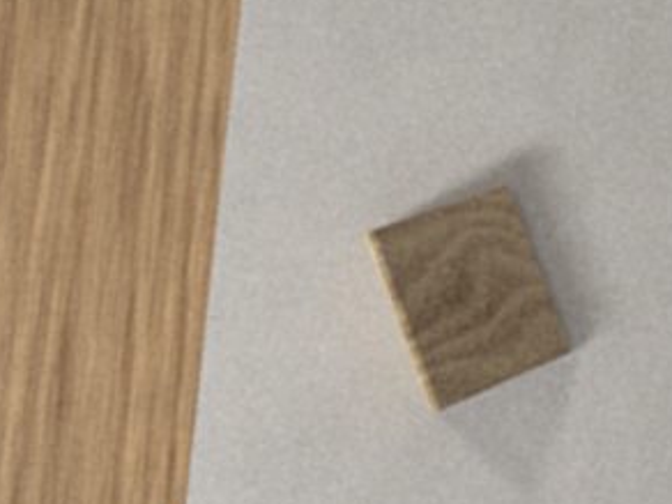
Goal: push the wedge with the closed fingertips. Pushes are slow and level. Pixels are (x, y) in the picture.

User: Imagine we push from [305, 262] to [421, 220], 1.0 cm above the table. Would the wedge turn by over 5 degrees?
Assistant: Yes
